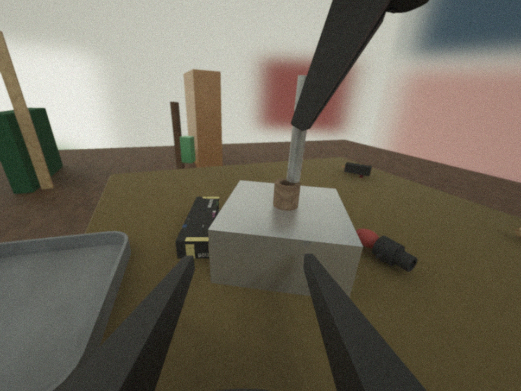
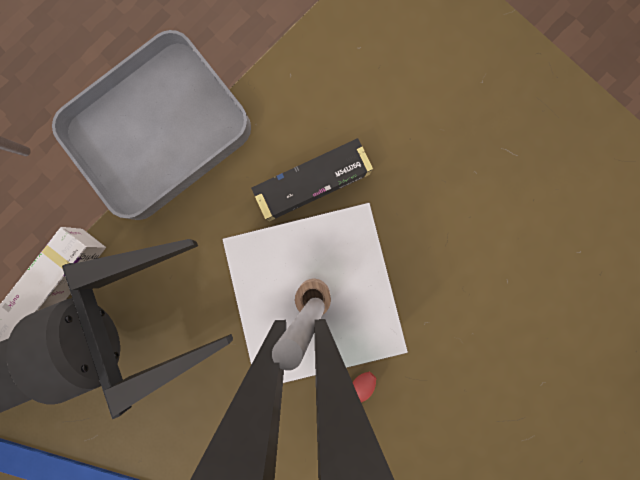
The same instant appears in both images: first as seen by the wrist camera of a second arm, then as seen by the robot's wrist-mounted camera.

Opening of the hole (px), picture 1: (287, 182)
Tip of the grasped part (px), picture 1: (293, 180)
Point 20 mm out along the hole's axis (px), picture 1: (289, 160)
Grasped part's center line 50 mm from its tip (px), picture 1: (300, 120)
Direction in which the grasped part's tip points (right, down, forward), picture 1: [-0.05, 0.87, 0.49]
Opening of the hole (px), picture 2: (312, 299)
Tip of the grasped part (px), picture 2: (315, 306)
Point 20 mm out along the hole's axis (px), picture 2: (311, 304)
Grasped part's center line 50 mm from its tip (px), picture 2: (301, 330)
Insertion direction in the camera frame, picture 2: [0.02, 0.05, 1.00]
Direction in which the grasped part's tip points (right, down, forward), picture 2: [0.12, 0.01, 0.99]
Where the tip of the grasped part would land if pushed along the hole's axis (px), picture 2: (315, 306)
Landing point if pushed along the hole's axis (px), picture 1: (292, 182)
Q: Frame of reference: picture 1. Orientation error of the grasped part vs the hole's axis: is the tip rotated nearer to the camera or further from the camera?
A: Further
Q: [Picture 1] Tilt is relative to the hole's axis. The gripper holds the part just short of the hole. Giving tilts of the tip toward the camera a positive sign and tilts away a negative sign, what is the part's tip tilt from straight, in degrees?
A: -6°
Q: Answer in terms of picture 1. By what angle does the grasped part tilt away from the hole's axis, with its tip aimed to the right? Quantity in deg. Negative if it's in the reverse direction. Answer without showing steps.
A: -1
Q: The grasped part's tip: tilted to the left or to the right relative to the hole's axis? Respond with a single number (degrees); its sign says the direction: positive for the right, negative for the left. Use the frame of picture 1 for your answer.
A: -1
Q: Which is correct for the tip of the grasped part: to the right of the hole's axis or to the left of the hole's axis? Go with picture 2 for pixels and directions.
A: Right
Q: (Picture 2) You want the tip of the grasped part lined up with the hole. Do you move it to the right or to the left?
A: Left
